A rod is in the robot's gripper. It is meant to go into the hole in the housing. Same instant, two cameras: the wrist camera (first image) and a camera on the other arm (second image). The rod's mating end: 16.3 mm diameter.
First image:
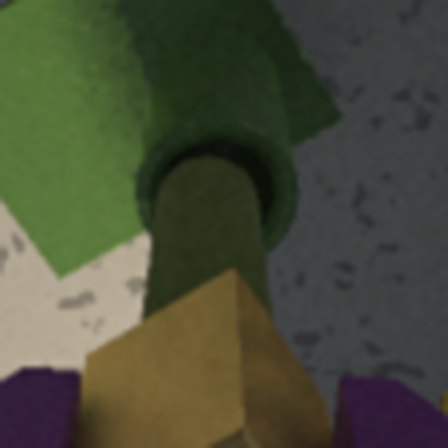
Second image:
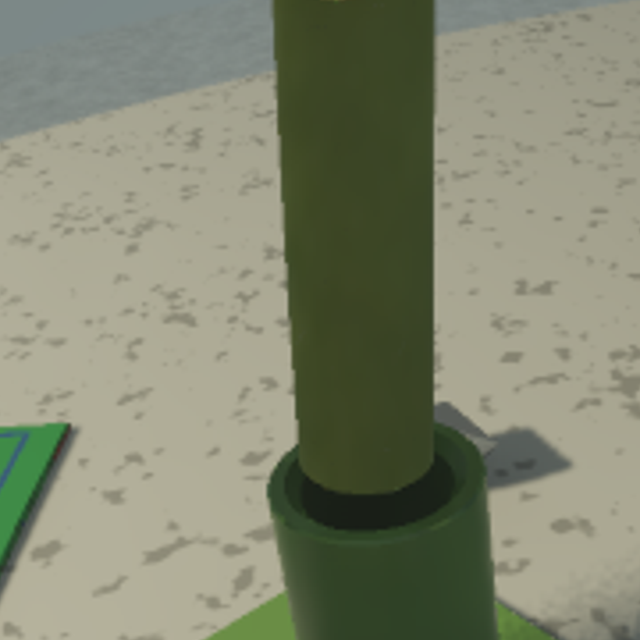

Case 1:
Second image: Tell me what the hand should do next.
Tilt the rod's back end 4.5 degrees left, pivoting on its leading end. Move the rod 1.5 mm towards the camera. Then slide it straight in.
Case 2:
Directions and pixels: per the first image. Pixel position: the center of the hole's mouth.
[216, 197]
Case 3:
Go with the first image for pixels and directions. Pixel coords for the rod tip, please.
[207, 203]
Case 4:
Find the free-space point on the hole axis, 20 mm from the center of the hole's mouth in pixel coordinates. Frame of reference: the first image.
[216, 251]
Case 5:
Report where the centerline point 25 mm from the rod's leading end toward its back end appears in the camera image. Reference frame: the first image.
[207, 261]
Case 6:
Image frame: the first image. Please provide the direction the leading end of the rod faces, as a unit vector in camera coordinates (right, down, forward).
[0.03, -0.29, 0.96]
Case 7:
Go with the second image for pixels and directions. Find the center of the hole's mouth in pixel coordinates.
[375, 474]
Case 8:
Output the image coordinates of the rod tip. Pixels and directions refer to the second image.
[367, 463]
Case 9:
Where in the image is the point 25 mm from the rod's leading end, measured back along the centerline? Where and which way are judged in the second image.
[360, 276]
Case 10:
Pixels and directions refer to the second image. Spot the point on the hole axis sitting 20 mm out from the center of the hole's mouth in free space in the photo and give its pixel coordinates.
[356, 327]
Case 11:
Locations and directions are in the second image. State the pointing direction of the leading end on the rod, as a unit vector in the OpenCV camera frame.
[-0.03, 0.81, 0.59]
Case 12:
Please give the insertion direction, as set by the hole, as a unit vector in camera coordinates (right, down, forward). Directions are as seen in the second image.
[0.05, 0.80, 0.60]
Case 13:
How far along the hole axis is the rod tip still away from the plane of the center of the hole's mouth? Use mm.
0.7 mm
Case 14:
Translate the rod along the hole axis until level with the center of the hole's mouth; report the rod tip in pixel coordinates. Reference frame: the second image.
[367, 468]
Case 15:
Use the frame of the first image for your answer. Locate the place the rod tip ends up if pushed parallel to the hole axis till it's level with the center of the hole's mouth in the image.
[207, 201]
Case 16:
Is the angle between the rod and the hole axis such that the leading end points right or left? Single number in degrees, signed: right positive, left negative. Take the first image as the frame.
-0.5
